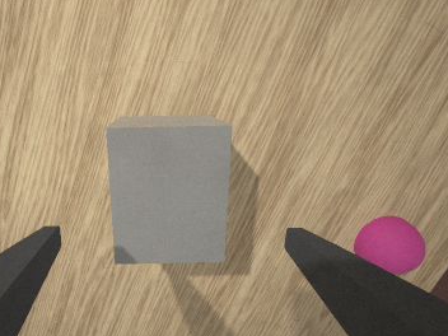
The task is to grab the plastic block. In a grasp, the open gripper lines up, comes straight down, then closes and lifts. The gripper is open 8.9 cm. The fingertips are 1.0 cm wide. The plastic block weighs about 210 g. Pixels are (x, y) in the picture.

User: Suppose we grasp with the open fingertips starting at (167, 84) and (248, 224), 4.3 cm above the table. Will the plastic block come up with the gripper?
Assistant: No.
